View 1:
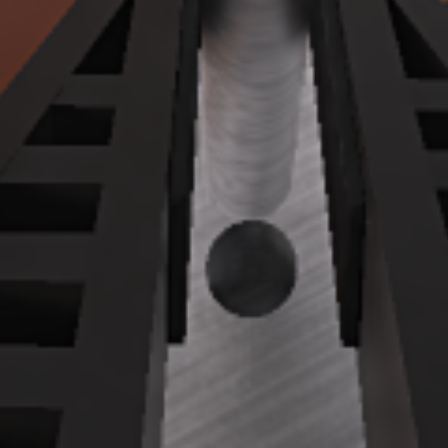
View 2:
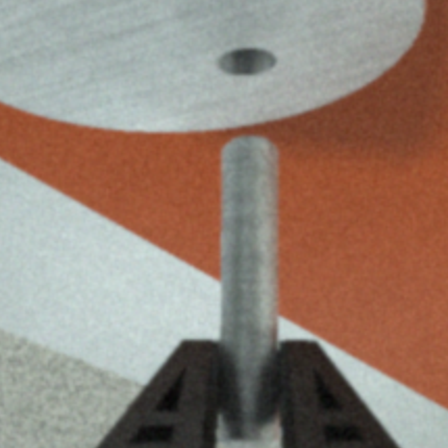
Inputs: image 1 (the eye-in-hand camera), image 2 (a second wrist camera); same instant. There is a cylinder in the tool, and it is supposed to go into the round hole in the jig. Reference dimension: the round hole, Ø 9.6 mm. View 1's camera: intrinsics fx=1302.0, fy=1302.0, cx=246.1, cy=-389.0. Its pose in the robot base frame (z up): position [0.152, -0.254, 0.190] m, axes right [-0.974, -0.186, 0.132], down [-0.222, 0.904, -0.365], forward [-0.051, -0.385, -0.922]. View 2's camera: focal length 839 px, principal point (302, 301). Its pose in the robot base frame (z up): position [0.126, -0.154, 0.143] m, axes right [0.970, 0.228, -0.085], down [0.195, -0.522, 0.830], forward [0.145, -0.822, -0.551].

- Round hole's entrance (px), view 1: (251, 267)
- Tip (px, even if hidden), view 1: (247, 178)
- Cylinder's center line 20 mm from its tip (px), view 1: (252, 89)
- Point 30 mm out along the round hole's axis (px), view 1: (231, 145)
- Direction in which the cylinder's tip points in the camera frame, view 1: [-0.02, 0.71, 0.71]
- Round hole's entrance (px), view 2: (246, 62)
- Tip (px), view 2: (250, 143)
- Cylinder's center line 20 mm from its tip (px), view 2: (249, 266)
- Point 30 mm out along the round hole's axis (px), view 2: (261, 249)
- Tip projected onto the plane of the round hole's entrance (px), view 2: (244, 74)
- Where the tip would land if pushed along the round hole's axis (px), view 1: (254, 223)

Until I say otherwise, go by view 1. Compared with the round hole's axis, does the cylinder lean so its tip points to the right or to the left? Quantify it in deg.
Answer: 5° left

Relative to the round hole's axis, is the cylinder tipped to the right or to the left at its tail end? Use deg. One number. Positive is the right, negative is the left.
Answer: 5

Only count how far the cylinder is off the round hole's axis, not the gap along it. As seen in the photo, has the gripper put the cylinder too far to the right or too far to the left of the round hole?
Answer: It has put it too far to the right.

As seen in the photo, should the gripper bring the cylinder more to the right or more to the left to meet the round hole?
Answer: It should bring it more to the left.

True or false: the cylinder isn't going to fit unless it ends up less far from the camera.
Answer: True

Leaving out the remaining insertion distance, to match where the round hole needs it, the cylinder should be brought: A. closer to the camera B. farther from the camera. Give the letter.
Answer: A

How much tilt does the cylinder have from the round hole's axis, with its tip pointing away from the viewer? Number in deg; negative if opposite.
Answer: 1
